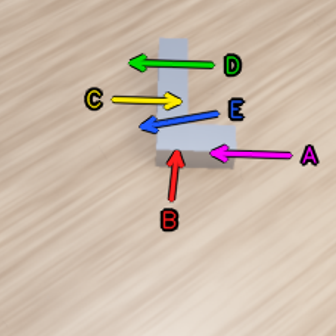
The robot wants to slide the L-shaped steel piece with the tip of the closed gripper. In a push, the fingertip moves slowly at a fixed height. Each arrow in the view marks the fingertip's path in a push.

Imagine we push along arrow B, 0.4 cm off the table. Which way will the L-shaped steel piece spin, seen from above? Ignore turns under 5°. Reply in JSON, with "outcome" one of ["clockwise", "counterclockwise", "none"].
{"outcome": "none"}
